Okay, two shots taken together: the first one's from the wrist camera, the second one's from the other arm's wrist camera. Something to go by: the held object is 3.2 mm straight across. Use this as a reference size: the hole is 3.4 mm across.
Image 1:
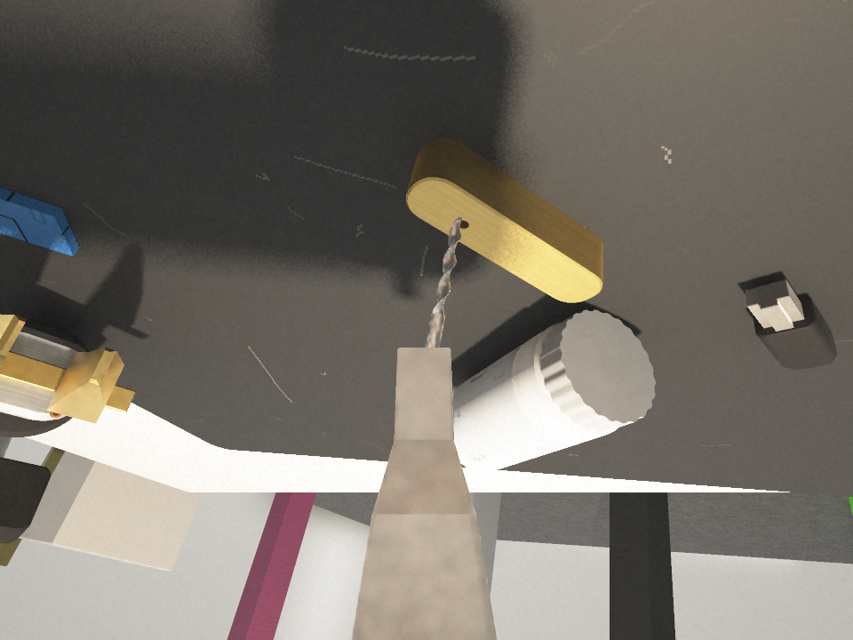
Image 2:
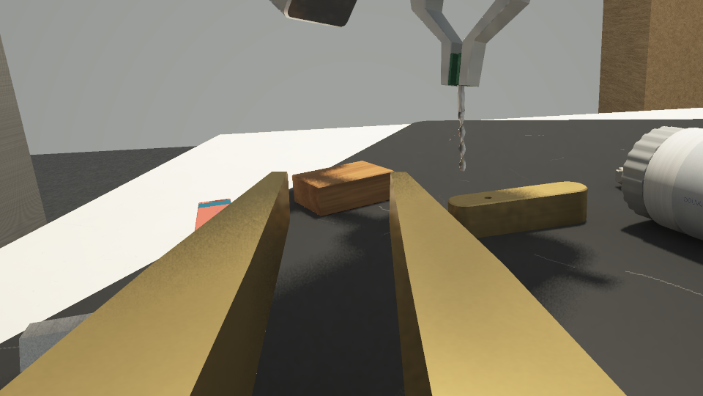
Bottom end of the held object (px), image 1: (458, 220)
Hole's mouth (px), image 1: (463, 224)
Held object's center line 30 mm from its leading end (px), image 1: (437, 320)
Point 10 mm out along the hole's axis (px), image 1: (457, 251)
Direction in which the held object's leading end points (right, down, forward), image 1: [0.19, -0.84, 0.51]
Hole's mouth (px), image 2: (488, 197)
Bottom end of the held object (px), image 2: (462, 170)
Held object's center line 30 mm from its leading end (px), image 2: (461, 109)
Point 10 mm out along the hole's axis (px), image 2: (487, 177)
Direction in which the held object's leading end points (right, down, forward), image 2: [0.08, 0.96, 0.28]
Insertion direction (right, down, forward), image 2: [0.08, 0.96, 0.28]
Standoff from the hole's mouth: 11.7 mm
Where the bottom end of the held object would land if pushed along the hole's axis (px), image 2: (463, 193)
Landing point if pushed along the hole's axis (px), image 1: (464, 188)
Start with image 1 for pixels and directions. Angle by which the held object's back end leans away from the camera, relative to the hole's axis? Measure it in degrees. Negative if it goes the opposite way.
0
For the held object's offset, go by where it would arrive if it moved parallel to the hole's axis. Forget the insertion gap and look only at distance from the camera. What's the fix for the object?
Move it away from the camera.
